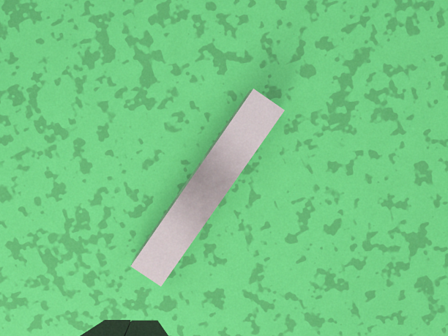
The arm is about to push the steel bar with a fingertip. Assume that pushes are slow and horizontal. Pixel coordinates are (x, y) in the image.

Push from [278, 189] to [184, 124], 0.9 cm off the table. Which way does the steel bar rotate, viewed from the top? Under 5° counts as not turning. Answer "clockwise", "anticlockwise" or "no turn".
anticlockwise
